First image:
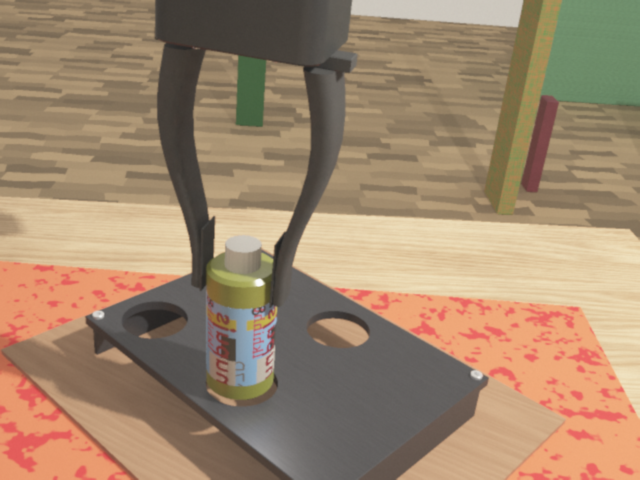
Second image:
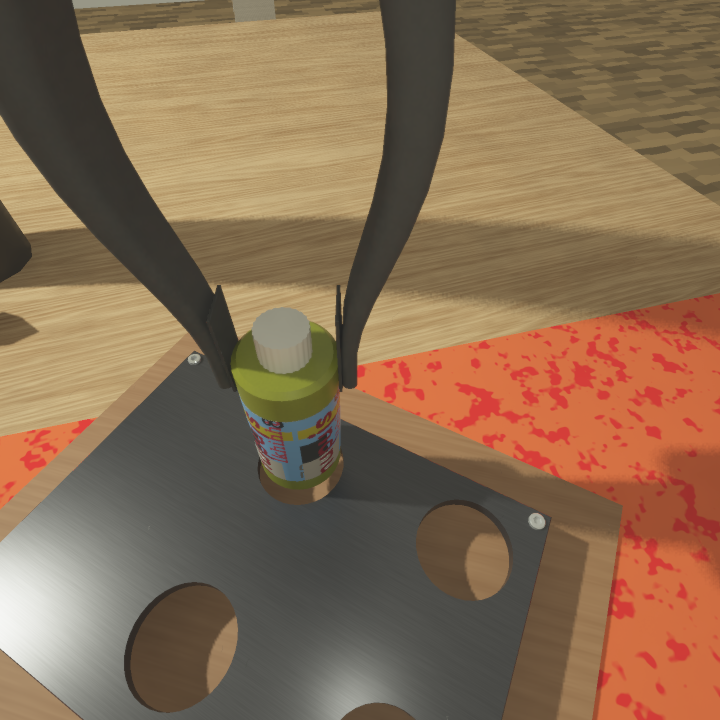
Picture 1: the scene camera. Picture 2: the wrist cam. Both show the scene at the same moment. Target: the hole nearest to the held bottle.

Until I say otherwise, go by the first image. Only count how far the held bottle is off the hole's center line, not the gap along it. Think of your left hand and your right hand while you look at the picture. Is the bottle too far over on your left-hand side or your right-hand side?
It's too far over on the left-hand side.
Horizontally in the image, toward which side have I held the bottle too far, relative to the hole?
The left.
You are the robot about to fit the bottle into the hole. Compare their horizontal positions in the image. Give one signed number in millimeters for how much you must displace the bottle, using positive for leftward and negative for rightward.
-1.2 mm
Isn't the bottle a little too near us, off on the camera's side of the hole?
Yes
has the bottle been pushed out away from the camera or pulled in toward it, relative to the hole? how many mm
pulled in toward the camera, 2.7 mm
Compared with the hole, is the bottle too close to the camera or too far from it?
Too close
